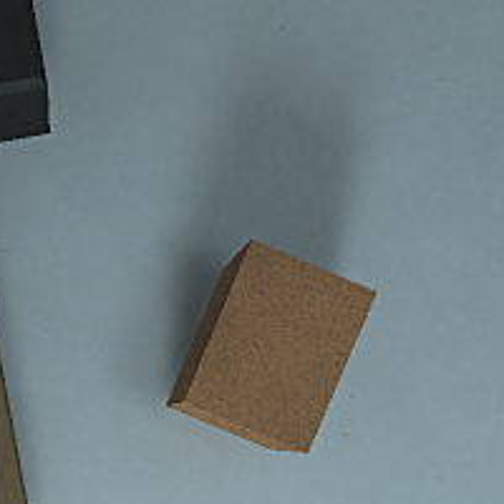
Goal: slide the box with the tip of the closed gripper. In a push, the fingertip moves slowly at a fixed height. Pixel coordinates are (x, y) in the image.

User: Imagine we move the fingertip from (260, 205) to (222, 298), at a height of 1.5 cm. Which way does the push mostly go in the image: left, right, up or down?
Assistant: down

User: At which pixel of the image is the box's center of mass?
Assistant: (262, 353)

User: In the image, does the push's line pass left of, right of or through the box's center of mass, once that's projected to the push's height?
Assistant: Left of it

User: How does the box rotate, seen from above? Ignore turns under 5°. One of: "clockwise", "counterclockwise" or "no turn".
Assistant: counterclockwise
